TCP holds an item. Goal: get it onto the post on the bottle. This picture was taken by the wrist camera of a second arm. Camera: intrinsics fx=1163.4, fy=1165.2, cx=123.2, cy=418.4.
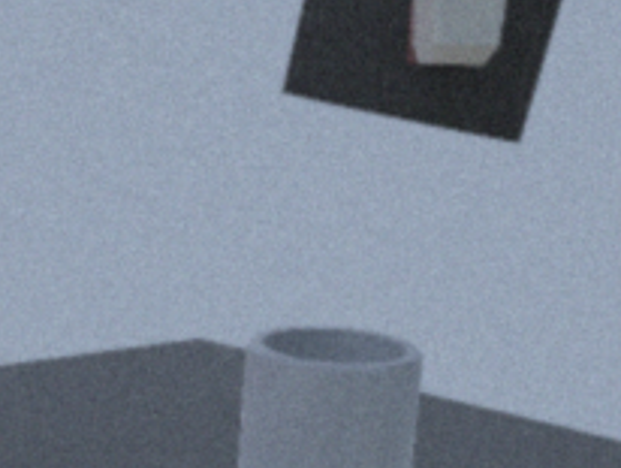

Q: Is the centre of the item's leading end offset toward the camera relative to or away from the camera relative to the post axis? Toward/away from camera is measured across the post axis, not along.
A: away

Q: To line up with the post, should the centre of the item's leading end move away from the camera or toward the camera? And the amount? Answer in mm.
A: toward, 3.8 mm
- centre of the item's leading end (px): (398, 117)
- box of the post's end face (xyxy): [250, 325, 420, 367]
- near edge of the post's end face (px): (330, 366)
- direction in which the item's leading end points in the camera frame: [-0.20, 0.93, 0.30]

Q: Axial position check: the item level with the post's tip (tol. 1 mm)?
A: no
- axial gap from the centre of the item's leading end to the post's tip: 25.4 mm
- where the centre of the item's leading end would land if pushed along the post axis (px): (376, 340)
